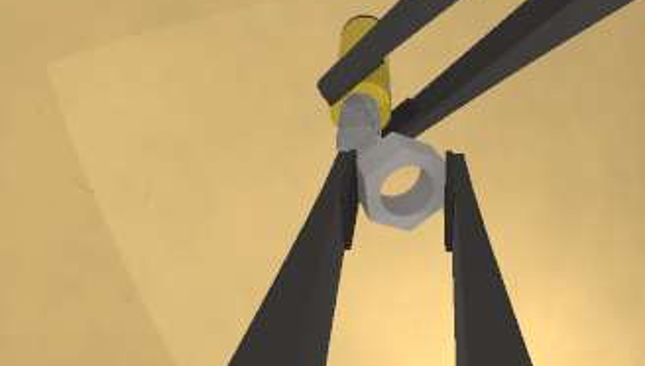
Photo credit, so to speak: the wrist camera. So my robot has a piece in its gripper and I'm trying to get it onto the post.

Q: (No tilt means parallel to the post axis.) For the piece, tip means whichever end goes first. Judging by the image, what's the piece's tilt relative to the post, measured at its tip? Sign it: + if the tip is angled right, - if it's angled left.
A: -15°
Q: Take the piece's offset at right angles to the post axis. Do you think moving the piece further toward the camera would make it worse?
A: No
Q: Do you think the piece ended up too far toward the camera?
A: No
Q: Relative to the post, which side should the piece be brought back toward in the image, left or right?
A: Left
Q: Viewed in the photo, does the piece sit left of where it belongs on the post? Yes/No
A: No
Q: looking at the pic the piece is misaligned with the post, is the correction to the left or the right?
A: to the left
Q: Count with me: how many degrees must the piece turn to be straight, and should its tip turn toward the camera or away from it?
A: 5 degrees, toward the camera.
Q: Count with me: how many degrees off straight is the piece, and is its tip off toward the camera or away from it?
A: 5 degrees, away from the camera.
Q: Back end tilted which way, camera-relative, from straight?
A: Toward the camera.
